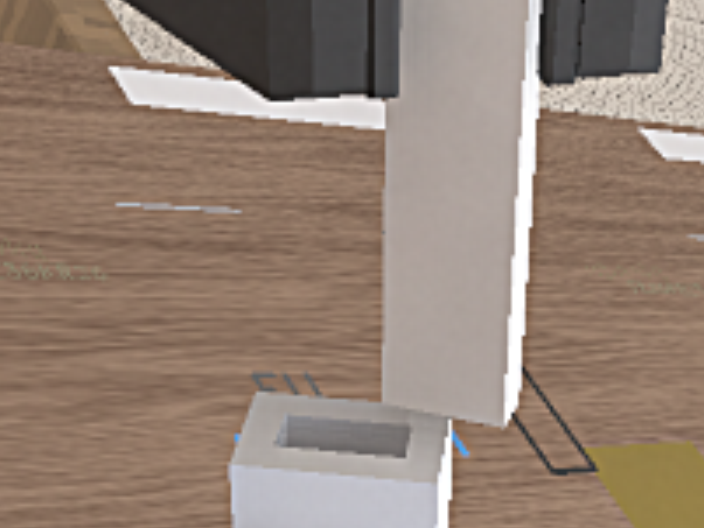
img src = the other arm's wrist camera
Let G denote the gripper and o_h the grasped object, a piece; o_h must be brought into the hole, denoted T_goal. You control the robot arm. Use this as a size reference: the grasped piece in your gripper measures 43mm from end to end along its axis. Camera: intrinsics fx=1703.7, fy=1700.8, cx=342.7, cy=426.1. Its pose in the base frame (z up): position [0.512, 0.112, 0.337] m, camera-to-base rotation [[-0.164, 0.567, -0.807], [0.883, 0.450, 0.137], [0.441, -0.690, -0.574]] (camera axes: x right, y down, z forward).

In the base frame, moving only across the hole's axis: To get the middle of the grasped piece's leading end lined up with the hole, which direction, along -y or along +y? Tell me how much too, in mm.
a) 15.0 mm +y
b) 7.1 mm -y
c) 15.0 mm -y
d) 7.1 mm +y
b
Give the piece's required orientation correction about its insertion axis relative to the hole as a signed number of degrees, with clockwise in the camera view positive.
-12.0°
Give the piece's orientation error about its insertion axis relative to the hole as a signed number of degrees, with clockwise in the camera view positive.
12.0°
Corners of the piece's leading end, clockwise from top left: [399, 377], [518, 401], [503, 428], [381, 403]
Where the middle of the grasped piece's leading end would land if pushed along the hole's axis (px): [449, 426]
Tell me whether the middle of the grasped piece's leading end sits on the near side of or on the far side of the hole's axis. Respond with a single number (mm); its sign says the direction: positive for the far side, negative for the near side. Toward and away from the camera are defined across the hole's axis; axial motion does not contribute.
1.5
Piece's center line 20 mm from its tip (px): [459, 166]
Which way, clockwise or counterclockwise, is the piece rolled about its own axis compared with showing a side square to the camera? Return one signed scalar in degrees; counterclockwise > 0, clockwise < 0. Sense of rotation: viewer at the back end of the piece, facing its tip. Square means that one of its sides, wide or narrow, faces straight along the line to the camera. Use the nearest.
-16.9
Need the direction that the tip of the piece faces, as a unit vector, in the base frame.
[0.02, 0.45, -0.89]
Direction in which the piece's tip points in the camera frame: [0.00, 0.83, 0.56]
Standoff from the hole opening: 2.3 mm
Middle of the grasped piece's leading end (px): [450, 402]
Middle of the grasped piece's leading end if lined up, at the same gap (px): [343, 411]
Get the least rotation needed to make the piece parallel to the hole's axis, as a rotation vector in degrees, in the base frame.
[0, 1, 1]
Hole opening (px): [343, 435]
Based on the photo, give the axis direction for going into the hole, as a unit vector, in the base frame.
[0.00, 0.45, -0.89]
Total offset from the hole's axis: 8.4 mm
